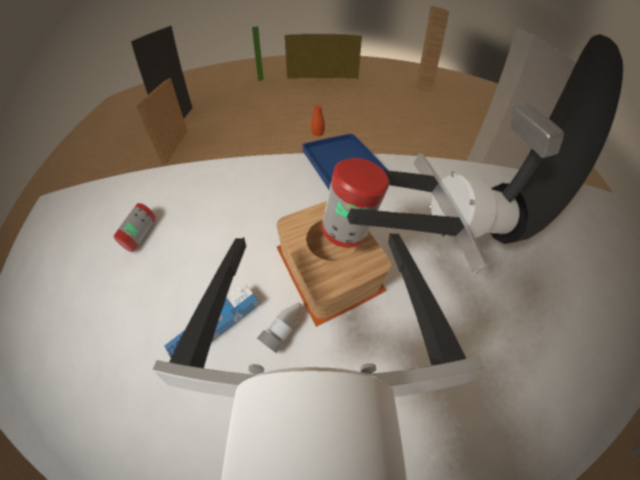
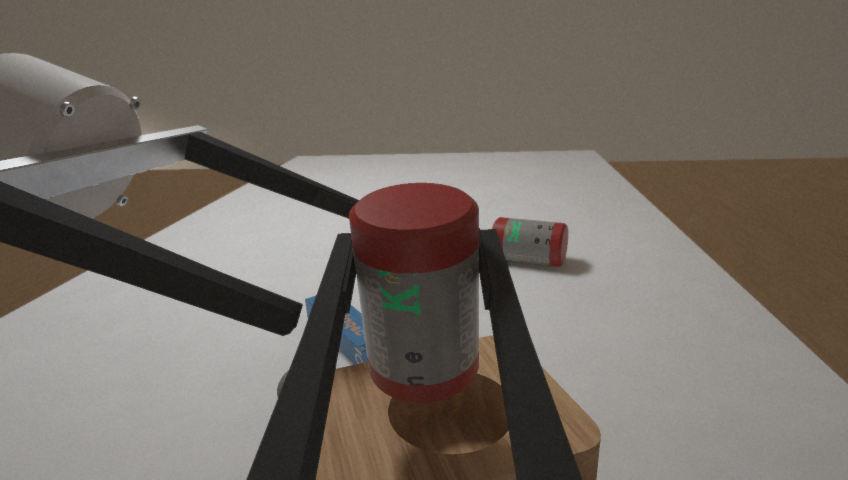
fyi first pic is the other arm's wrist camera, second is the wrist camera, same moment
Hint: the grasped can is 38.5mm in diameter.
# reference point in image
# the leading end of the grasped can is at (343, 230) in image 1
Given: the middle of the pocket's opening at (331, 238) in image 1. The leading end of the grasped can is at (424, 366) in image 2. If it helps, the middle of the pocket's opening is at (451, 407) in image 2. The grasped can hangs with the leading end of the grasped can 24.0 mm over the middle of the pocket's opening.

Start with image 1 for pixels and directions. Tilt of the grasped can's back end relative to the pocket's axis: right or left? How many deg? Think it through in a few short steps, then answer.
Bottom at (343, 230)
50 mm back along its center line: (358, 186)
If it were straight, that would be at (349, 186)
The difference has a component of 8.7 px right
At about 1.44 px/mm, that's 8.7 / 1.44 = 6.0 mm
Its back end leans asin(6.0 / 50) = 7° that way, so its bottom points left
Answer: Right, 7 degrees
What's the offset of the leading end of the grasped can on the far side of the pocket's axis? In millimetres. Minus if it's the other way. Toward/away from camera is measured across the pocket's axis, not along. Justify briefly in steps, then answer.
Image 1: bottom at (343, 230), pocket at (331, 238)
Image 2: bottom at (424, 366), pocket at (451, 407)
Let g be the gap along the axis, d the offset away from image 1's camera, and s the offset to the right in image 1
s ≈ 9.9 mm
In image 1 it looks 8.0 mm out along the axis: 0.57 g + 0.82 d - 0.03 s = 8.0
In image 2 it looks 13.8 mm out along the axis: 0.78 g - 0.16 d - 0.61 s = 13.8
Solving: g = 24.1 mm, d = -6.6 mm
Answer: -6.6
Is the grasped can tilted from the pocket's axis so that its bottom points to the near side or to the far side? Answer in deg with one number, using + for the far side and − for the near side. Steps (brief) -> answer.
Bottom at (343, 230)
50 mm back along its center line: (358, 186)
If it were straight, that would be at (349, 186)
The difference has a component of 1.2 px to the far side
At about 0.97 px/mm, that's 1.2 / 0.97 = 1.2 mm
Its back end leans asin(1.2 / 50) = 1° that way, so its bottom points to the near side
Answer: -1
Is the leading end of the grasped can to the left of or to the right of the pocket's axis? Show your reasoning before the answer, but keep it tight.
Bottom at (343, 230), pocket at (331, 238)
Gap along the axis ≈ 24.0 mm
Pushed straight in, it lands at (341, 245)
Its miss has a component of 10.6 px right
Scale that way ≈ 1.07 px/mm
Offset = 10.6 / 1.07 = 9.9 mm
Answer: Right
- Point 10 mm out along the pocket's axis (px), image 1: (332, 232)
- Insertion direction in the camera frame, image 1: [-0.01, 0.57, 0.82]
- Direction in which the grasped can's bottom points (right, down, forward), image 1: [-0.13, 0.57, 0.81]
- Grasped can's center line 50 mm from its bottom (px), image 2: (415, 240)
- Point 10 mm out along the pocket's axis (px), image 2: (450, 385)
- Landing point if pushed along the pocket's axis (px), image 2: (427, 421)
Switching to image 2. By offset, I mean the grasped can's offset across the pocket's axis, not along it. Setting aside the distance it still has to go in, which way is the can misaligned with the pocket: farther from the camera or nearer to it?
Nearer
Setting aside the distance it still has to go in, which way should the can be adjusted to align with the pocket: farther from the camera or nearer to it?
Farther
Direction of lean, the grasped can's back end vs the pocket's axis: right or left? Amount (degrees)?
Left, 1 degree
